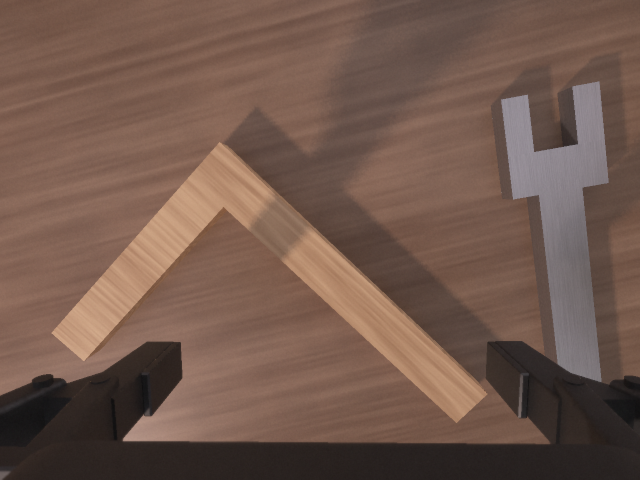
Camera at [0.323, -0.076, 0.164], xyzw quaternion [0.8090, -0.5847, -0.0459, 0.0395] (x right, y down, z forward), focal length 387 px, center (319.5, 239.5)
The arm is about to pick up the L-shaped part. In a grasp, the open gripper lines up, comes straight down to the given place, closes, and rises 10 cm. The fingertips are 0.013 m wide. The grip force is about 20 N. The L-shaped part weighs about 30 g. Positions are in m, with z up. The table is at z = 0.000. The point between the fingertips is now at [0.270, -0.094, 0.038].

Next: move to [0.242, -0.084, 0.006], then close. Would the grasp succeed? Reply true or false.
false

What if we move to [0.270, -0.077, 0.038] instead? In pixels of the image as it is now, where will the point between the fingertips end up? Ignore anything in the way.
[285, 344]
